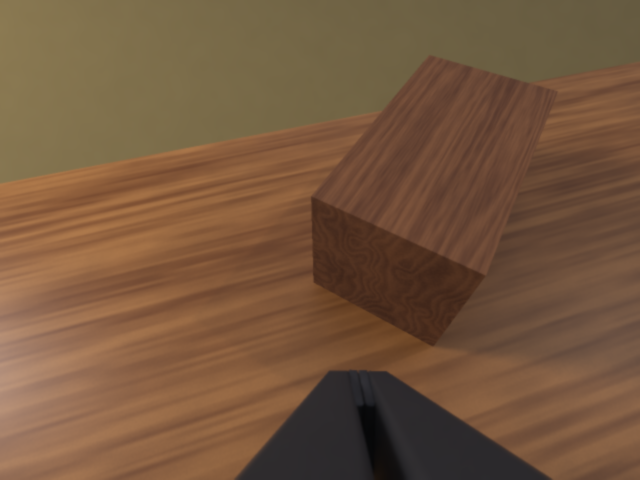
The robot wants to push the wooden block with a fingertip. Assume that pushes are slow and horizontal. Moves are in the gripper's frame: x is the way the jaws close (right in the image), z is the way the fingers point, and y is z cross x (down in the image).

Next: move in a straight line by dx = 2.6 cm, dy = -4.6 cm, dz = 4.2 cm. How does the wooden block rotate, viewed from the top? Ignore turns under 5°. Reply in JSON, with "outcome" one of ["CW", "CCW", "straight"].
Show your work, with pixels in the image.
The push goes from (357, 400) to (418, 221).
In the image, it goes mostly up.
The center of mass is at (431, 190). Projected to the push's height, it's at (445, 151).
The push's line passes through the center of mass.
Pushing up, through the center of mass, slides it with almost no turn.
Answer: {"outcome": "straight"}

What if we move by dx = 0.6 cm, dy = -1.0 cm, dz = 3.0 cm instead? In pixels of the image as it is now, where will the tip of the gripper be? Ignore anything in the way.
(367, 325)

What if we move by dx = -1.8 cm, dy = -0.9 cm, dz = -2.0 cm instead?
(285, 411)
